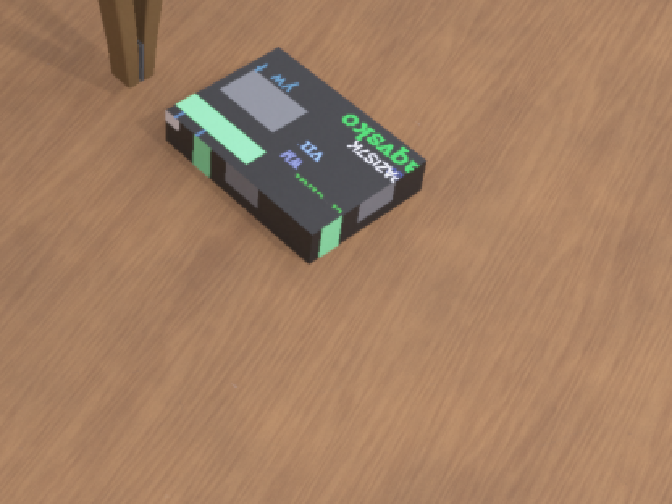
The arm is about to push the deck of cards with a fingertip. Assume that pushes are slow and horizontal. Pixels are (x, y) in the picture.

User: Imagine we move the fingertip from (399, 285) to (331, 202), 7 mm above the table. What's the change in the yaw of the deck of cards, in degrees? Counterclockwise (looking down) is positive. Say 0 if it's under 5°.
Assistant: 0
